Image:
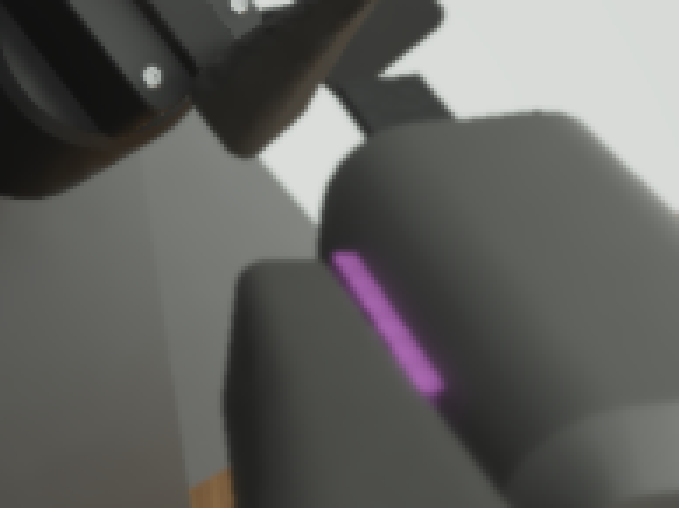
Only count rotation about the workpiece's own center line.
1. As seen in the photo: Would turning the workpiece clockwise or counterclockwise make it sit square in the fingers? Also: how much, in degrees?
clockwise, 6°
